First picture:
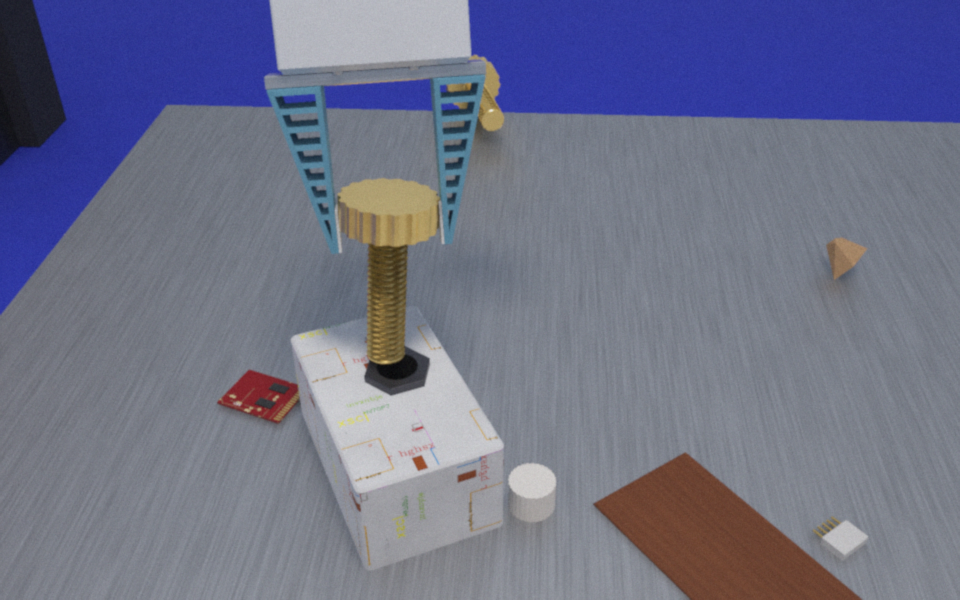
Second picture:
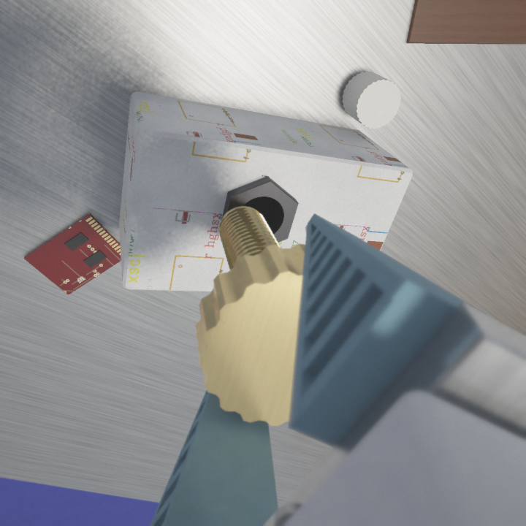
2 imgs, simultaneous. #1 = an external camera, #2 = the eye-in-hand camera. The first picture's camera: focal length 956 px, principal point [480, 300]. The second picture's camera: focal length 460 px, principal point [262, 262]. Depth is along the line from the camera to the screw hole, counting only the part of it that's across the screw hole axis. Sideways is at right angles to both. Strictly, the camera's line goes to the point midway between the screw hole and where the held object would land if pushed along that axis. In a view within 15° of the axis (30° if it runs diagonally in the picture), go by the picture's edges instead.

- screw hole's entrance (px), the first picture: [397, 366]
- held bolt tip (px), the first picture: [385, 354]
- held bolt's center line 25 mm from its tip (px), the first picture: [386, 311]
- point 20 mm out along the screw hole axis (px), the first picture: [394, 335]
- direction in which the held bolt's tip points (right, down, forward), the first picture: [-0.06, 0.89, 0.46]
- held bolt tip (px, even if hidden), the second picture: [242, 227]
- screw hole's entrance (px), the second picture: [260, 218]
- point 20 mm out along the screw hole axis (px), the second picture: [274, 243]
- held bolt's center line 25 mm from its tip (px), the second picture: [252, 252]
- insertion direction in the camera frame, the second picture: [-0.27, -0.56, 0.79]
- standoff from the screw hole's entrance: 3 mm
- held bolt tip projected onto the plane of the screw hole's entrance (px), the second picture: [240, 224]
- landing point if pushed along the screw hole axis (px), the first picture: [385, 358]

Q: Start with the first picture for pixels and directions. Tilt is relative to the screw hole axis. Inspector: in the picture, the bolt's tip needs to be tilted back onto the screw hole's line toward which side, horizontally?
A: Right

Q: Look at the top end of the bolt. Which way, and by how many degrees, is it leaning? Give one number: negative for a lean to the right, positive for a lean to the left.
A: -5°

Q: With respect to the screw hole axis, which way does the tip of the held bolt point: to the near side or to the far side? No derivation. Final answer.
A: near side

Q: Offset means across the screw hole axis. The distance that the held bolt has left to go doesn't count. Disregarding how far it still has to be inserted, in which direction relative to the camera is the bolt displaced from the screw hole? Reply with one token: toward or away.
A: away

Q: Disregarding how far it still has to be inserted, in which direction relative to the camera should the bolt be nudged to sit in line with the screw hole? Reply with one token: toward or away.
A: toward
